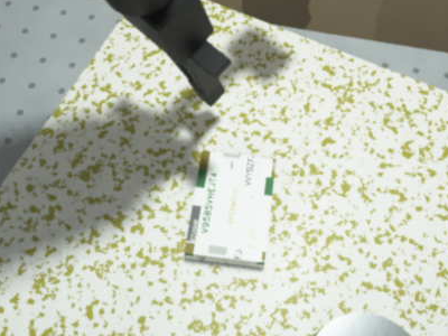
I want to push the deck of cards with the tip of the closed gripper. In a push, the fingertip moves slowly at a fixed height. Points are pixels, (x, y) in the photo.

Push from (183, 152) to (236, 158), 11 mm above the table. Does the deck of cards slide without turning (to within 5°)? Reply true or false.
false

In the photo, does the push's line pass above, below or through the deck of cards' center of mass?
Above it
